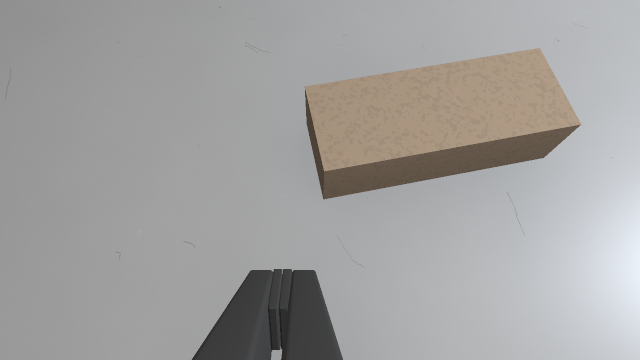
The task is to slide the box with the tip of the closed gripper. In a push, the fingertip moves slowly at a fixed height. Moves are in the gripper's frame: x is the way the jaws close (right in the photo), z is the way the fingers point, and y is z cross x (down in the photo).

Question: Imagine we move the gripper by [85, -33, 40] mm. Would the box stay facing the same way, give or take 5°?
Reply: No
